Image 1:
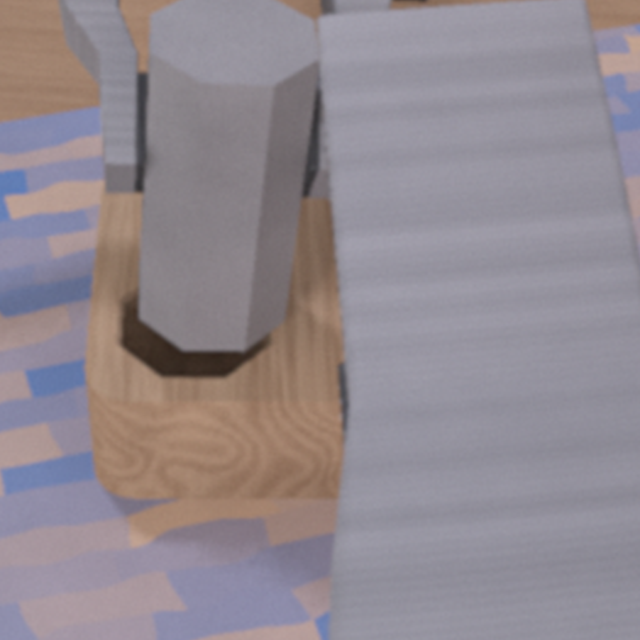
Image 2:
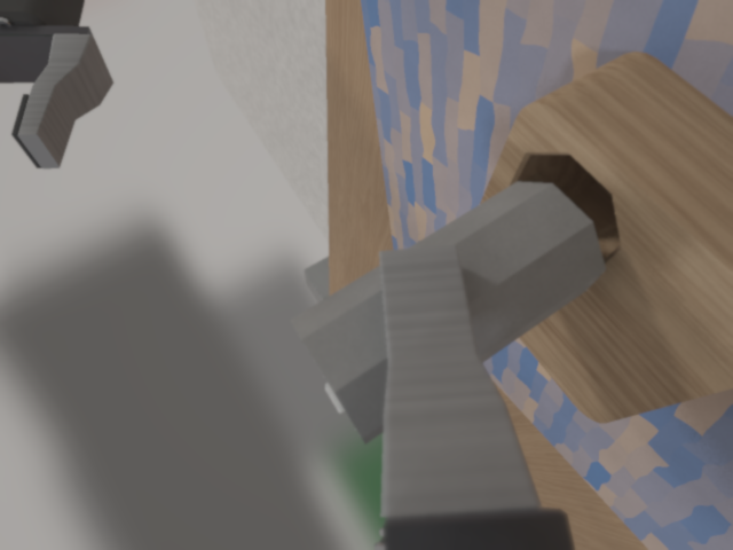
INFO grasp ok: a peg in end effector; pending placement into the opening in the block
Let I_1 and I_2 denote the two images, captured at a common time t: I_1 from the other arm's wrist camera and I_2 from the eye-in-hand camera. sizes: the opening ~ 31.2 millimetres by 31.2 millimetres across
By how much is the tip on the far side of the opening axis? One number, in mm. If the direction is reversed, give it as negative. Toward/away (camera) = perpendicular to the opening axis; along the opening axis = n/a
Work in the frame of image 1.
3.0
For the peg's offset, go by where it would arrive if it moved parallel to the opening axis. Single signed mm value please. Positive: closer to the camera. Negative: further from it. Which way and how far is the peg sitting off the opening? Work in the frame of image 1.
-3.0
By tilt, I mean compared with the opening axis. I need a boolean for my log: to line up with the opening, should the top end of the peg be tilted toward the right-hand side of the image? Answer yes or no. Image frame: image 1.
no
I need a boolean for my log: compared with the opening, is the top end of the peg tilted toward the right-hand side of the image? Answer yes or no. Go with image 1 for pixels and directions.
yes
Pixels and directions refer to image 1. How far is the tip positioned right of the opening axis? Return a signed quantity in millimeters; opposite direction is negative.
3.6
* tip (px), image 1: (211, 298)
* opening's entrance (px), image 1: (194, 321)
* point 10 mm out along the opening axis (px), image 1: (194, 288)
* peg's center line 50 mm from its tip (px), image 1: (227, 113)
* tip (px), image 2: (551, 236)
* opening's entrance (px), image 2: (559, 213)
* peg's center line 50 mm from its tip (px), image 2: (391, 340)
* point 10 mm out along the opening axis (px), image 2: (530, 231)
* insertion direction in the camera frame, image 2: [0.84, -0.49, 0.25]
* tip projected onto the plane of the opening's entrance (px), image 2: (562, 229)
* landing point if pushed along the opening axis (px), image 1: (211, 311)
